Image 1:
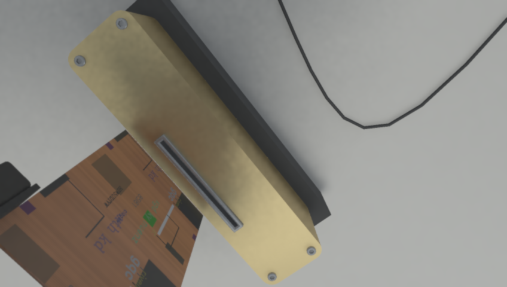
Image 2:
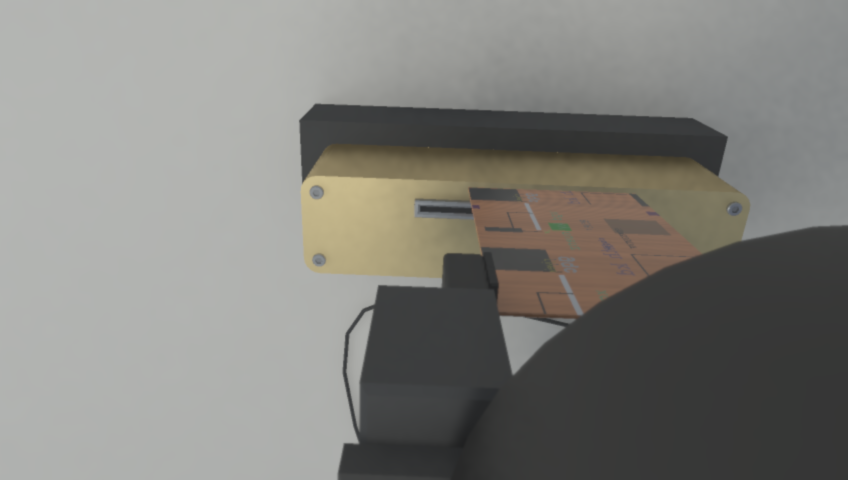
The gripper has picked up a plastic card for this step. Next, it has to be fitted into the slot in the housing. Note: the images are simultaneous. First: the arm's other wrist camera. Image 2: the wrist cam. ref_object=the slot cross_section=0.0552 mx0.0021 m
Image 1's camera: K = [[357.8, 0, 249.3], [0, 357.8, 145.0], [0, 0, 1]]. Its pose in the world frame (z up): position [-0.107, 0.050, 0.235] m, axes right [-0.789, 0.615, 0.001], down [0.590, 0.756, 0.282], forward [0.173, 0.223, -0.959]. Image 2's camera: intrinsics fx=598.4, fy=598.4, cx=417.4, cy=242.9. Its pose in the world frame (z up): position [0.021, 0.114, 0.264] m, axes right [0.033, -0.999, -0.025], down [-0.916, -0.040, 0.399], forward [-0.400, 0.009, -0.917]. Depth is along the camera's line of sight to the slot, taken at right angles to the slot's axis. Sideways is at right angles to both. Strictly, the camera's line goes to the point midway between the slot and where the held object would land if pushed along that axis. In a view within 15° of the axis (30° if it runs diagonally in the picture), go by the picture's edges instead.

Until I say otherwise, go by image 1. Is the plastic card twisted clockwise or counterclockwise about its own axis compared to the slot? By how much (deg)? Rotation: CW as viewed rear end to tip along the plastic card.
0°
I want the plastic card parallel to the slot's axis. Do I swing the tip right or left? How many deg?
left, 1°
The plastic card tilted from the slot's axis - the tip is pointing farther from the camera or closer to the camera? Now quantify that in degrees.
closer, 2°
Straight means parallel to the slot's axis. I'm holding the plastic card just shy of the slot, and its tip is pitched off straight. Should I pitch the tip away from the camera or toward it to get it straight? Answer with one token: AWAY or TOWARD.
AWAY
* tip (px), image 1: (165, 174)
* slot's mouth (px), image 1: (200, 186)
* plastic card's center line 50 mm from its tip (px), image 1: (127, 231)
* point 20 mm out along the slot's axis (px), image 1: (193, 204)
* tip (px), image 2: (551, 191)
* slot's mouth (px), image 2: (503, 212)
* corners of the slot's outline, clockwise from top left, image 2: (420, 206), (586, 213), (585, 219), (420, 212)
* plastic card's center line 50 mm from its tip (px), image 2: (589, 249)
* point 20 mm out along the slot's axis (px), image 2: (510, 236)
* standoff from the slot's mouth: 1.2 mm
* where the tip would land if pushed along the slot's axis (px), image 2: (550, 190)
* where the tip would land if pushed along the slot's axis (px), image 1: (165, 173)
